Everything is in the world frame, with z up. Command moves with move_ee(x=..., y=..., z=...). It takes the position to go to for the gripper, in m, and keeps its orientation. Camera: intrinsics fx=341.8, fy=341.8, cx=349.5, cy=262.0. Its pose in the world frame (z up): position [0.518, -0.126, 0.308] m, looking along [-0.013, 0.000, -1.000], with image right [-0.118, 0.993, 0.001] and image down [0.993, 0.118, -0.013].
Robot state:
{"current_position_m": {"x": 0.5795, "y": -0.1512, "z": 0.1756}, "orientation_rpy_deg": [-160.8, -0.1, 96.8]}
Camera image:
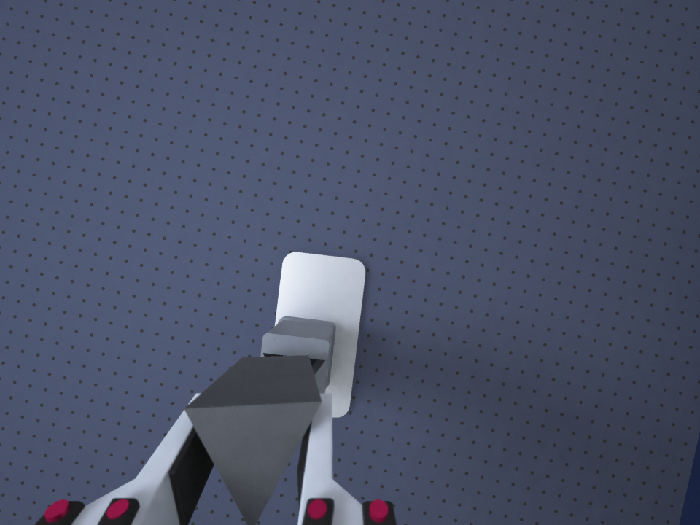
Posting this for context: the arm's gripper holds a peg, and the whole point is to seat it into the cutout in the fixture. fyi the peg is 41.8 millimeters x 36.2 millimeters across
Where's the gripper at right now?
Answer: {"x": 0.5795, "y": -0.1512, "z": 0.1756}

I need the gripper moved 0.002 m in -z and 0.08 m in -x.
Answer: move_ee(x=0.4995, y=-0.1512, z=0.1736)

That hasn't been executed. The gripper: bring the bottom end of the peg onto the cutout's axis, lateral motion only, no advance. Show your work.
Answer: Now at {"x": 0.5795, "y": -0.1512, "z": 0.1756}
Move by {"x": 0.0030, "y": 0.0085, "z": 0.0000}
x: 0.5795 + 0.0030 = 0.5825
y: -0.1512 + 0.0085 = -0.1427
z: 0.1756 + 0.0000 = 0.1756
Answer: move_ee(x=0.5825, y=-0.1427, z=0.1756)
